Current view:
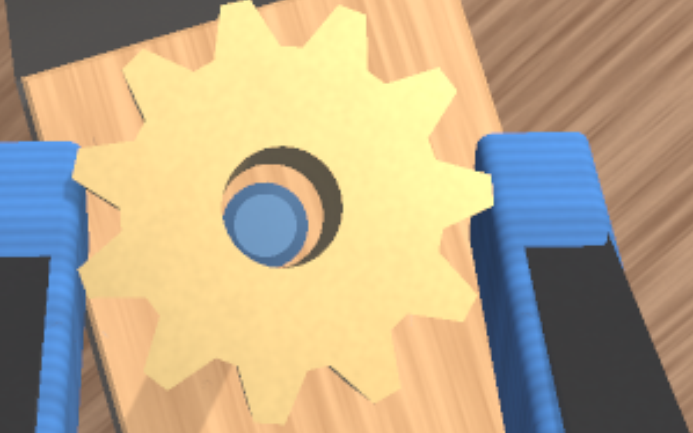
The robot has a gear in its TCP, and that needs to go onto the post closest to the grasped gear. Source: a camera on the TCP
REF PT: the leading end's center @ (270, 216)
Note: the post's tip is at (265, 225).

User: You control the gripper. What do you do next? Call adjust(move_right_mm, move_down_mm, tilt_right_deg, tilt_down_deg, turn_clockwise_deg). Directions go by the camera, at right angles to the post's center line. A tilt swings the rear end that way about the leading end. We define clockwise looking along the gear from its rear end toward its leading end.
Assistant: adjust(0.2, 0.2, 0, 0, 0)
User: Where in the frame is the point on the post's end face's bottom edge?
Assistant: (265, 256)
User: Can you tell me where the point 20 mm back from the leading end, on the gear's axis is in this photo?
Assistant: (280, 208)
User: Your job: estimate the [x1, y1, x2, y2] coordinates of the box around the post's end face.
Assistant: [234, 194, 296, 256]
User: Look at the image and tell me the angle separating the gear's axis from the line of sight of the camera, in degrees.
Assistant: 3 degrees
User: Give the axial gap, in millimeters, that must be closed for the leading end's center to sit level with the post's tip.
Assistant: Can't tell exactly when looking along the axis: about 19 to 39 mm. A look from the side would help.
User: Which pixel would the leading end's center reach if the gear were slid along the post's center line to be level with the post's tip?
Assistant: (263, 223)
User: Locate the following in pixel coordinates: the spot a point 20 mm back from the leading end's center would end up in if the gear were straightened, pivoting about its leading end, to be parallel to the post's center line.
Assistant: (278, 208)
